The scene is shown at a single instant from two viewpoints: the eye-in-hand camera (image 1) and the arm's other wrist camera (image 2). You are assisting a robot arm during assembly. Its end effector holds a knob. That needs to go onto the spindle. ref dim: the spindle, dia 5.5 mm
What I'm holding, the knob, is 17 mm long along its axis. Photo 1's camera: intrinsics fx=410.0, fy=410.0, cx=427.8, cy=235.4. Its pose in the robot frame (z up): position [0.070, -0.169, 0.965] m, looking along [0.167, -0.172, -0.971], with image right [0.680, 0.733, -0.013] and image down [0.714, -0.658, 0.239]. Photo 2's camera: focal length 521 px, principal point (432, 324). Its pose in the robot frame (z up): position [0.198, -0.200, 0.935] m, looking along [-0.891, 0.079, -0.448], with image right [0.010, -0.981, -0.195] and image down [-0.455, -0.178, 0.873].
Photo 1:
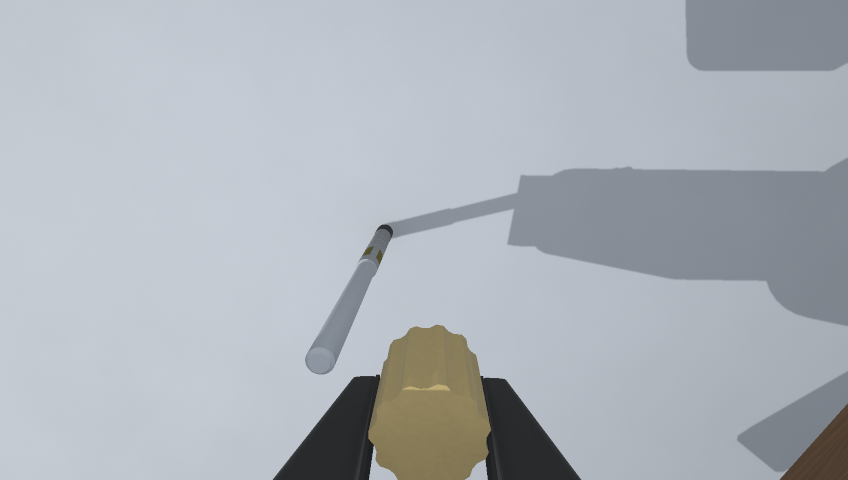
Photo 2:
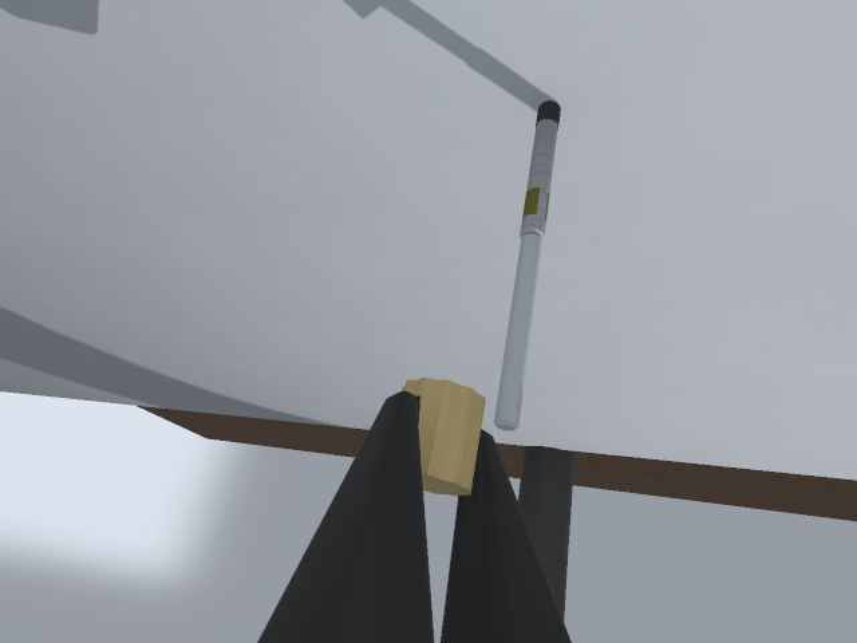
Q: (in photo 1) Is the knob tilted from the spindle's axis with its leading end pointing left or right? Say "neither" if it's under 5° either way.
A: neither

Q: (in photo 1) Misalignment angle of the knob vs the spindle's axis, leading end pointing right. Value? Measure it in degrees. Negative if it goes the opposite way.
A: 0

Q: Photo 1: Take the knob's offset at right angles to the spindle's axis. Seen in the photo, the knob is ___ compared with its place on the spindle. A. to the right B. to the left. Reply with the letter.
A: A
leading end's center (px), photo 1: (430, 367)
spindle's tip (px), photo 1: (319, 363)
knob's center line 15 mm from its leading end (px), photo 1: (429, 425)
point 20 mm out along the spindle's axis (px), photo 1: (277, 445)
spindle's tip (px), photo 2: (505, 427)
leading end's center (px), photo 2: (444, 394)
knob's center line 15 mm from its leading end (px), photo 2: (429, 470)
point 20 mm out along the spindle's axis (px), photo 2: (492, 522)
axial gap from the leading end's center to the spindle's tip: 0 mm
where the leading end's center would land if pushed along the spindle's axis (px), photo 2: (444, 394)
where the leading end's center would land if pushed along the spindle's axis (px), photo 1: (430, 367)

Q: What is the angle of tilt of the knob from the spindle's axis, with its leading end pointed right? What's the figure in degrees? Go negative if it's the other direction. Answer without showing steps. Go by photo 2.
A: 0
